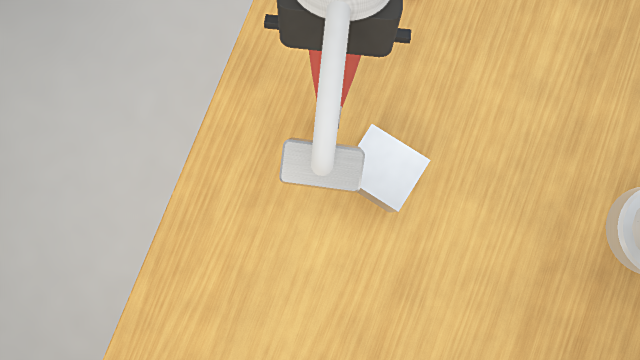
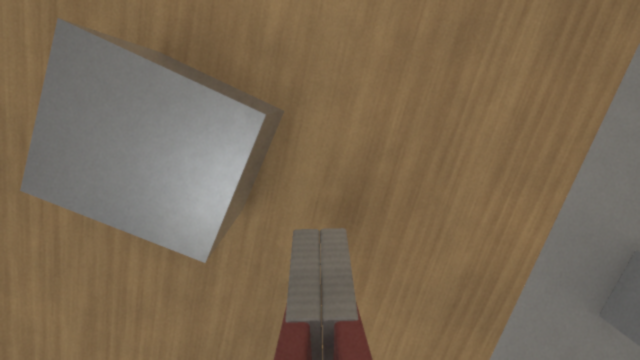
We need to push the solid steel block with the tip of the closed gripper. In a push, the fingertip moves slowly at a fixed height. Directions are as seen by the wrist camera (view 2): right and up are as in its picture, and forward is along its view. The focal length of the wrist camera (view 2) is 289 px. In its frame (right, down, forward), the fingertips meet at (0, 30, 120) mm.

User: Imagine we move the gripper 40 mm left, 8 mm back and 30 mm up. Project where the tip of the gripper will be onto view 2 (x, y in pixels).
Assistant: (215, 180)

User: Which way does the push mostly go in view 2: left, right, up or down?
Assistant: left

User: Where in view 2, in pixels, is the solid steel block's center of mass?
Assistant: (178, 142)

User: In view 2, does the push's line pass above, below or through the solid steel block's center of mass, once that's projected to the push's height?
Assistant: Through it

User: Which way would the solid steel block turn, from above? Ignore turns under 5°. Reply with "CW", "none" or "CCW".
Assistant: none
